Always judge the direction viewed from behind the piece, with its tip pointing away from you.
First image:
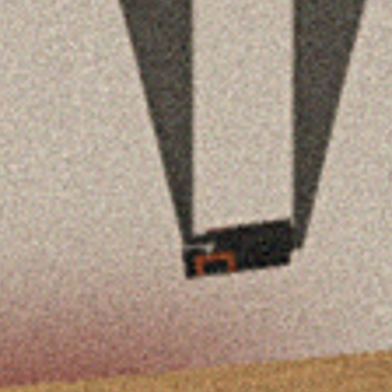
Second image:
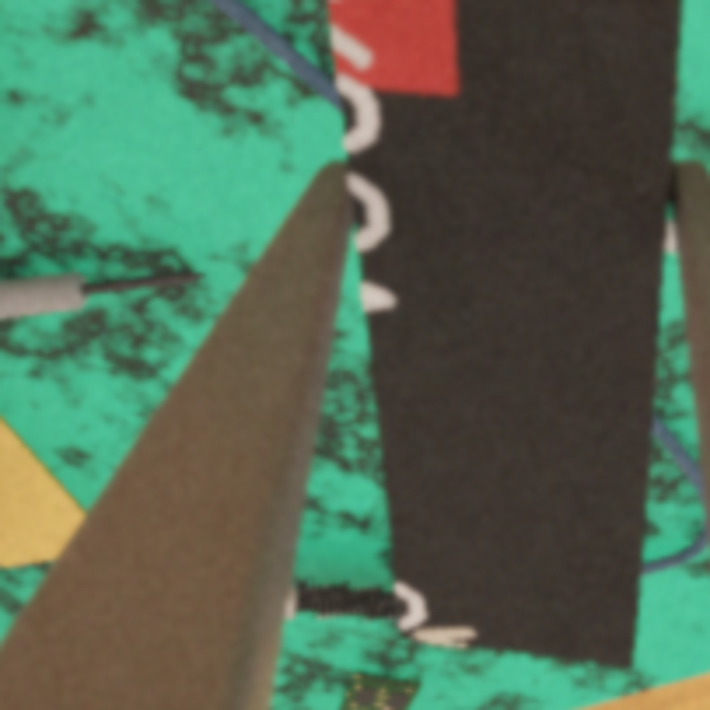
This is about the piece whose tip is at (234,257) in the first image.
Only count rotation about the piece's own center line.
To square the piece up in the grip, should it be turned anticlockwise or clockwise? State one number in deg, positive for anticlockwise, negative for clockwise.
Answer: 8

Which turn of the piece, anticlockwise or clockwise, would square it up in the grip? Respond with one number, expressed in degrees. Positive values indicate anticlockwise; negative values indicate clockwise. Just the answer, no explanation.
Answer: 8
